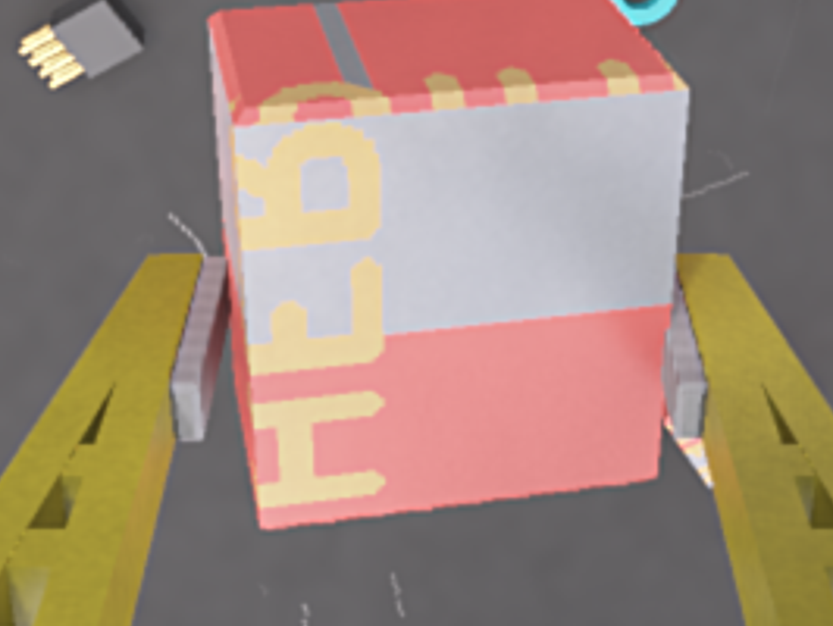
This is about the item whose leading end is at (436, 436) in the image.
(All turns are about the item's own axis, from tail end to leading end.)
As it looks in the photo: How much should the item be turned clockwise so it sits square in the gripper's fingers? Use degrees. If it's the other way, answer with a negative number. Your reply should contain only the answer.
12
